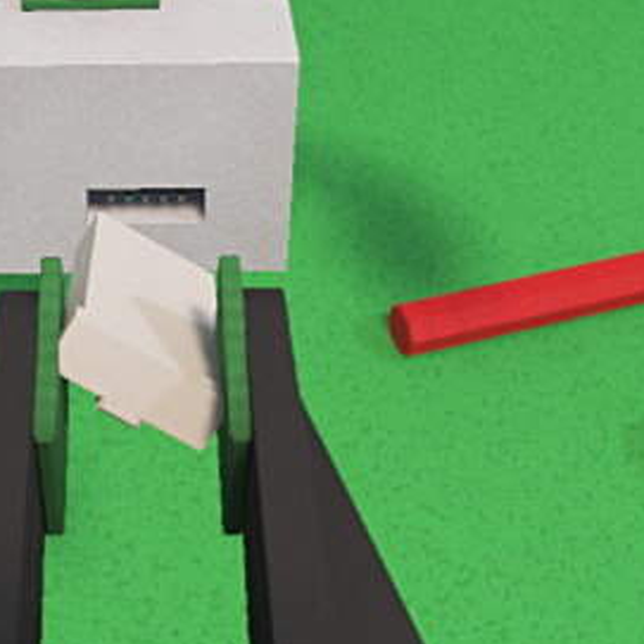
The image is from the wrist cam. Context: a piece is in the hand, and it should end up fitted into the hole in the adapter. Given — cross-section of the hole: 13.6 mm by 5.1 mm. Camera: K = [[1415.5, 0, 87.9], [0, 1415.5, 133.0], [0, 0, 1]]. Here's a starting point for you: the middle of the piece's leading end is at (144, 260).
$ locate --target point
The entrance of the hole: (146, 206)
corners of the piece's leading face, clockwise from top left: (99, 209), (213, 274), (190, 310), (76, 247)
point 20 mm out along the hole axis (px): (148, 323)
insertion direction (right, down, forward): [0.02, -0.56, 0.83]
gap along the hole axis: 20.8 mm
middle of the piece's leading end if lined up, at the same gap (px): (148, 329)
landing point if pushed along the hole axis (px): (142, 141)

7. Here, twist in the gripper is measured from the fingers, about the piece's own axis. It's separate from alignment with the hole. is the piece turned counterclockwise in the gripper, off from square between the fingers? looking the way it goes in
no

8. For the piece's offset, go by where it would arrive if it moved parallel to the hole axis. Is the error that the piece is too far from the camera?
No

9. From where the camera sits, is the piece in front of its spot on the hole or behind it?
in front

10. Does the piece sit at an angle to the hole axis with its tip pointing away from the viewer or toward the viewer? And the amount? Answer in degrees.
19° away

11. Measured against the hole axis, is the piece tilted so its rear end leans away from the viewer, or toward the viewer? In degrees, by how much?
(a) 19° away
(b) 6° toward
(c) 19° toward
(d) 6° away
c

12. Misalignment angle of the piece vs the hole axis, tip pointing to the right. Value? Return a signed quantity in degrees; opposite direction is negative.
1

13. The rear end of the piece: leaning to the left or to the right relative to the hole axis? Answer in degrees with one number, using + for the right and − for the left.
-1

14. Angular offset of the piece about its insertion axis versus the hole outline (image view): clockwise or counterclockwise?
clockwise

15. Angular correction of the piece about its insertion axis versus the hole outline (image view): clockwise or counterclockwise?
counterclockwise
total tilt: 19°
